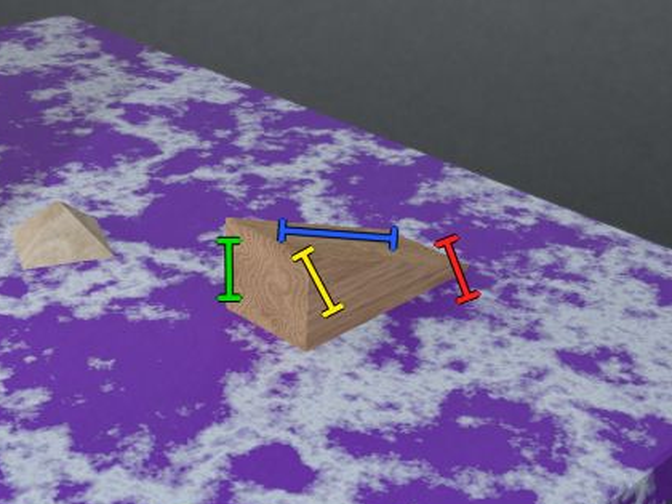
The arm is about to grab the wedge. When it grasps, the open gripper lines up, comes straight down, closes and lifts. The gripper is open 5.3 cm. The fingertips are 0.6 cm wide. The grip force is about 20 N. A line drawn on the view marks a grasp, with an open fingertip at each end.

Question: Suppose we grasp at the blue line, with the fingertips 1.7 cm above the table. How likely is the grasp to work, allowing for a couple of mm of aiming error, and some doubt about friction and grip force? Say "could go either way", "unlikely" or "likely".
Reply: unlikely
